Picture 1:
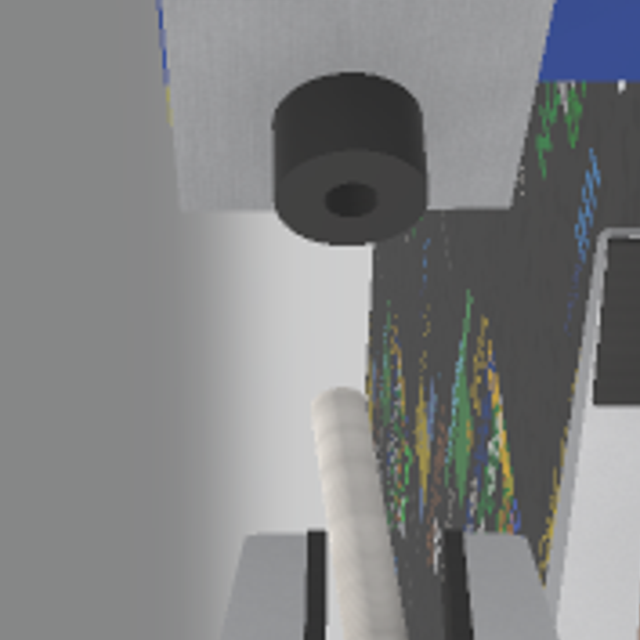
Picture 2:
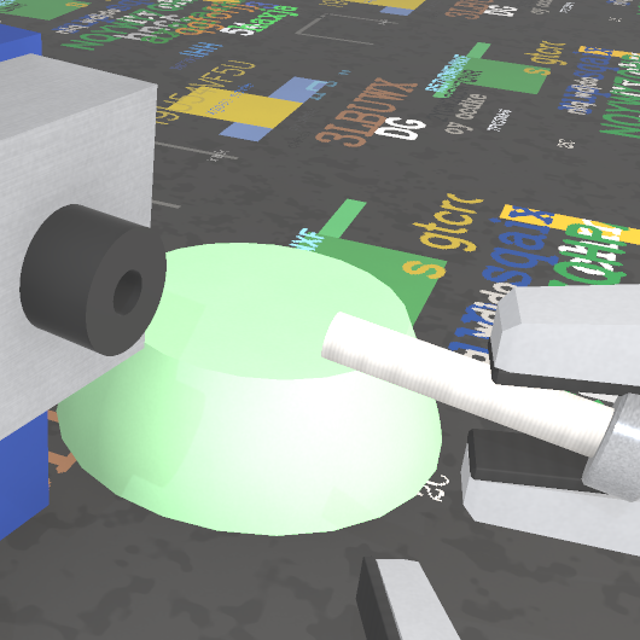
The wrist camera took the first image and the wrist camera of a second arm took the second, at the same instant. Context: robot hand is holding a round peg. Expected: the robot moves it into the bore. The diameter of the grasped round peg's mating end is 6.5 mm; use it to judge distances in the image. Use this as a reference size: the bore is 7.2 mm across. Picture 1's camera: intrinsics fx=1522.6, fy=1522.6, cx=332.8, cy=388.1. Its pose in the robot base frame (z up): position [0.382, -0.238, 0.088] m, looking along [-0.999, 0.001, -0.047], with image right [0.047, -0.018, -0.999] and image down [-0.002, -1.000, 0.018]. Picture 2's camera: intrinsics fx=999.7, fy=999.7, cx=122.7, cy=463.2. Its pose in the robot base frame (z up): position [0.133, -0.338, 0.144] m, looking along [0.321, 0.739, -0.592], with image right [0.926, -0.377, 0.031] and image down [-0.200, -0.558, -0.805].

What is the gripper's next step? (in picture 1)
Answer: Swing the round peg's back end 5° to the left and 7° away from the viewer, pivoting on its tip. Shift the round peg 2.9 mm to the right and 3.1 mm away from the viewer. Then push it straight in.
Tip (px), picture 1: (338, 404)
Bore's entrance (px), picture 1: (351, 200)
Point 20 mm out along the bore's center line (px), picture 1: (359, 331)
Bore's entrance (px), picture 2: (127, 292)
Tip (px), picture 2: (331, 334)
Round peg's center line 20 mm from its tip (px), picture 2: (477, 387)
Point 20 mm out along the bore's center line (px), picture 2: (241, 335)
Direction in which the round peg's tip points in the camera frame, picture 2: [-0.86, -0.38, 0.33]
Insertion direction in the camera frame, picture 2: [-0.80, -0.38, 0.47]
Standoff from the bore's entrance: 31.9 mm
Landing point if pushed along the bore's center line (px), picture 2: (140, 266)
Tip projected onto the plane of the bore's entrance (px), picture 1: (327, 186)
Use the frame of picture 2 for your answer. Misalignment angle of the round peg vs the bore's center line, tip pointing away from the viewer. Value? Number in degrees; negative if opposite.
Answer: -9
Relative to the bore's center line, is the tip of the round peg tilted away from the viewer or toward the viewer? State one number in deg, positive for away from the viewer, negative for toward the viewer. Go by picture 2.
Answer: -9
